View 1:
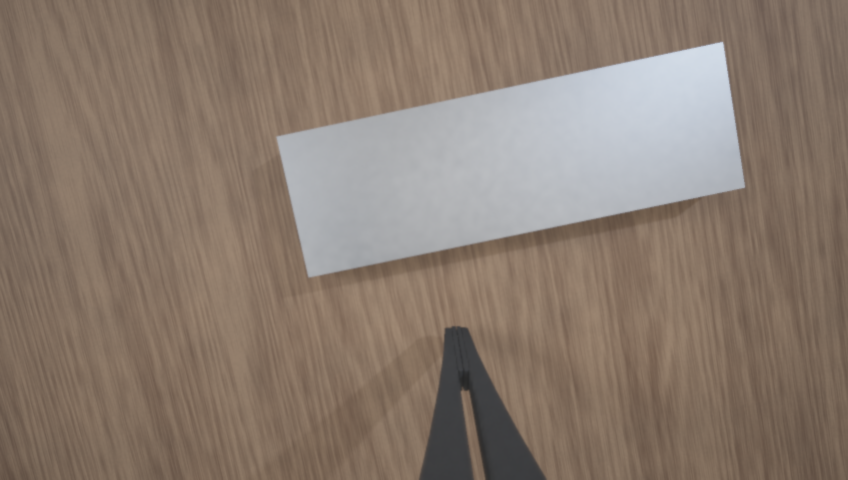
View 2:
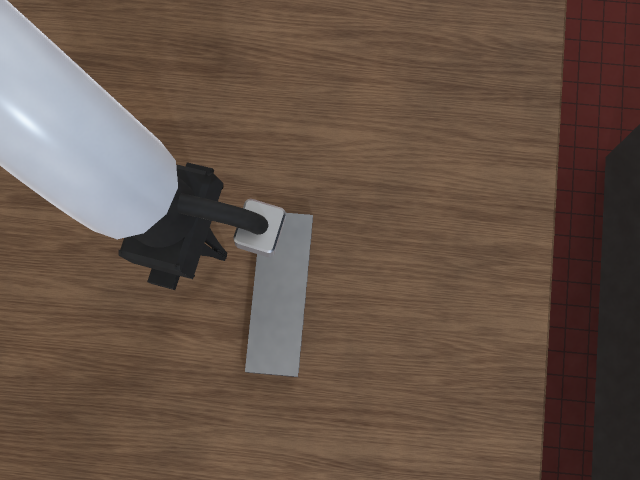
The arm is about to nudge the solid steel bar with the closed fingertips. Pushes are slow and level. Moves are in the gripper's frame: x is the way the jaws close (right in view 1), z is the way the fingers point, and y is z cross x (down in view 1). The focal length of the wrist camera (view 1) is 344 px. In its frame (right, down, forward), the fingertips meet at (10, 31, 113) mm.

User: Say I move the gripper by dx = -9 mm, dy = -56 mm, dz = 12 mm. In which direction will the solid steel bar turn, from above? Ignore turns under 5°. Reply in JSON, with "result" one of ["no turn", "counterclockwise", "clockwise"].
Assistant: {"result": "clockwise"}

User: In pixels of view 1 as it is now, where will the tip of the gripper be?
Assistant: (428, 158)
